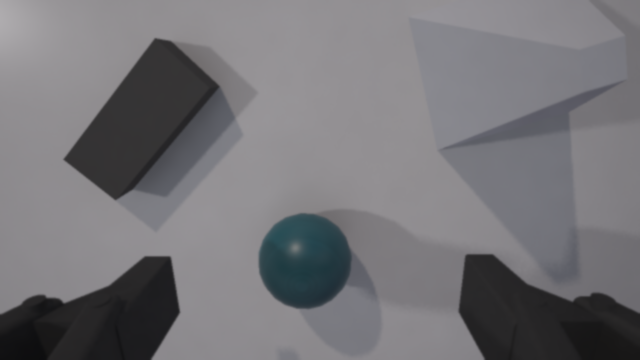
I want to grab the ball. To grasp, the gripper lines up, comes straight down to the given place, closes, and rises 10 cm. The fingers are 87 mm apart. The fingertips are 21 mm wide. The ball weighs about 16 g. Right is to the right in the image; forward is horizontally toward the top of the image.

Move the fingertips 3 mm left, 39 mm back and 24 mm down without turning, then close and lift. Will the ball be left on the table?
Yes
